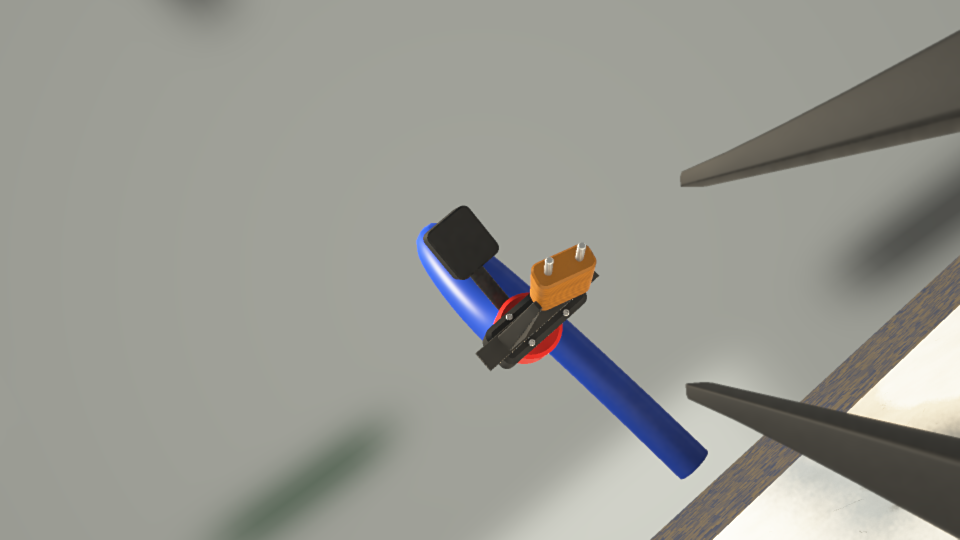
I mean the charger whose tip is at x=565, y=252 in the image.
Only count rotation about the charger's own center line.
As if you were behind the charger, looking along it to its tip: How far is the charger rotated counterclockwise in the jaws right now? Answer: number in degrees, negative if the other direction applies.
16
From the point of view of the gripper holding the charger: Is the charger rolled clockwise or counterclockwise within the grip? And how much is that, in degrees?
Counterclockwise, 16°
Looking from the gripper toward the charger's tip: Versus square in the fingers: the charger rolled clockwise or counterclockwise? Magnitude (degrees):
Counterclockwise, 16°
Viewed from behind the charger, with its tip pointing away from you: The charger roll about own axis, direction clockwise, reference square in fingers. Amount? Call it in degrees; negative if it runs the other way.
-16
